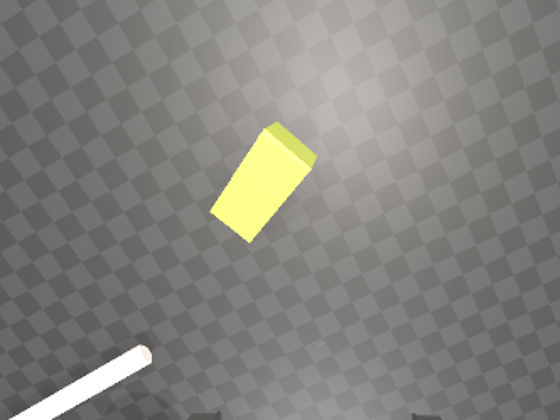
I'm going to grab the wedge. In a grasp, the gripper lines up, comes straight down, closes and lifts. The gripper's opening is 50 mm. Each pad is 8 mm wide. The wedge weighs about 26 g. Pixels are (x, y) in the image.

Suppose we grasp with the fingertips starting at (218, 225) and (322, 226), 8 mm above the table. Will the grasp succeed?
No
